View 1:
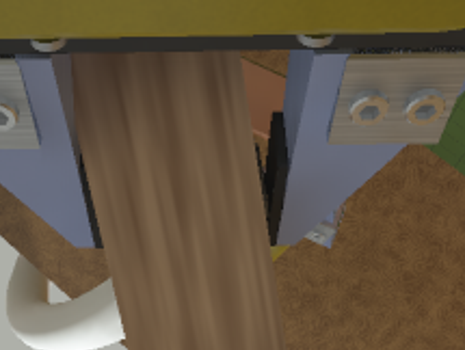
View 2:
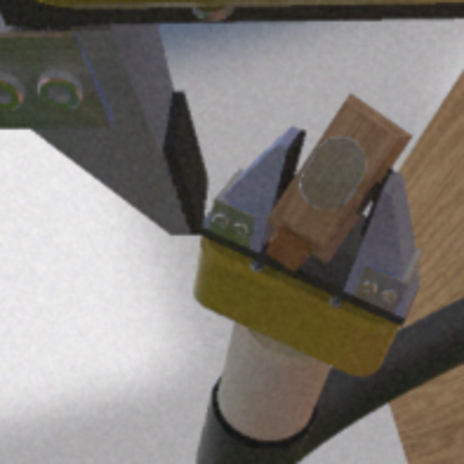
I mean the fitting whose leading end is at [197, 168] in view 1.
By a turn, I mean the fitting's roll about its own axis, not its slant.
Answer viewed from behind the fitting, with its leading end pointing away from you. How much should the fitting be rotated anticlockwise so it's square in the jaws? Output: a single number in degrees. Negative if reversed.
-10.3

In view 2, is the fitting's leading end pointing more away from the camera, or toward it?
Toward
